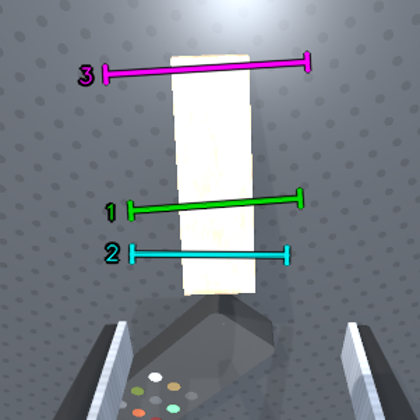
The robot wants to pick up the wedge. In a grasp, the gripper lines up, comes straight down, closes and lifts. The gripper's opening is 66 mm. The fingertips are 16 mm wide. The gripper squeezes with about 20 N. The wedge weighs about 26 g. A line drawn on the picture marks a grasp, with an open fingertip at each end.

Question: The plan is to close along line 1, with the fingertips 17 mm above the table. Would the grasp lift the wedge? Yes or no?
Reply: Yes
